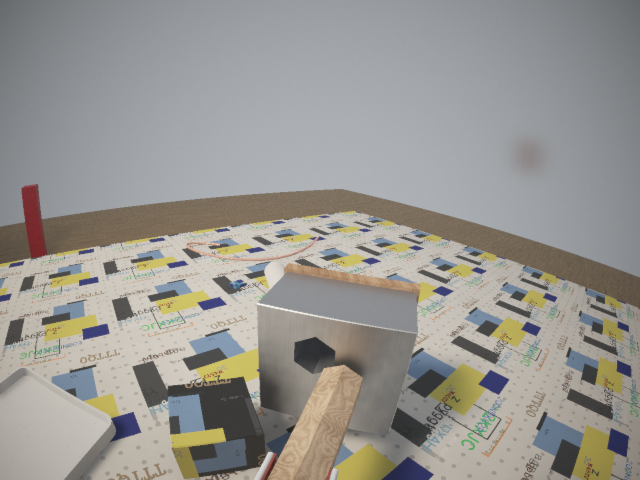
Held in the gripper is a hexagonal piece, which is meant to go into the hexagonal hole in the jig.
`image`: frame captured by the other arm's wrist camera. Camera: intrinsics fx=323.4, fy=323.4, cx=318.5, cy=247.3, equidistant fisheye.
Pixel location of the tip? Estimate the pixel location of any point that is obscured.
(342, 379)

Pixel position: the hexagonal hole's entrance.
(314, 356)

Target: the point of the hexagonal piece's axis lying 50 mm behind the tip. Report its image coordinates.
(314, 446)

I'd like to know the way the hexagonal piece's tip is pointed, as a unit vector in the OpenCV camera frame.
[0.33, -0.38, 0.87]

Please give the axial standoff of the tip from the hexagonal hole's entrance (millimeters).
3.1 mm

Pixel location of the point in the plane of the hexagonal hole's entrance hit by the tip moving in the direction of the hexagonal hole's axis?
(343, 376)

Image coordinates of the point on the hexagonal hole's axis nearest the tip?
(312, 359)

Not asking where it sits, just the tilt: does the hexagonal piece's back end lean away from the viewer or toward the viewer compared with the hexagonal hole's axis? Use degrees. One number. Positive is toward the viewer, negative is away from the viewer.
-7

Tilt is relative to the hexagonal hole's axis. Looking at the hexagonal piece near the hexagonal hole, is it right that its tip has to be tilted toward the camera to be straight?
No

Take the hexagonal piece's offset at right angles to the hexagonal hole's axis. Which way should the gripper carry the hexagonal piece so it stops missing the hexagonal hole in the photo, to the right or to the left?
It should carry it to the left.

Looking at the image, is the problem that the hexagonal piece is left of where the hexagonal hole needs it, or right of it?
It's right of it.

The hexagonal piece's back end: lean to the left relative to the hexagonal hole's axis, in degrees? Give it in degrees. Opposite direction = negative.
3

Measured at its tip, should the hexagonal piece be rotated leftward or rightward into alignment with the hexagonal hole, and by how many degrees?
Leftward, 3°

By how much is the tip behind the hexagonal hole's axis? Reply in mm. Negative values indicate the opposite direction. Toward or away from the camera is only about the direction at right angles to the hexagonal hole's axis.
6.7
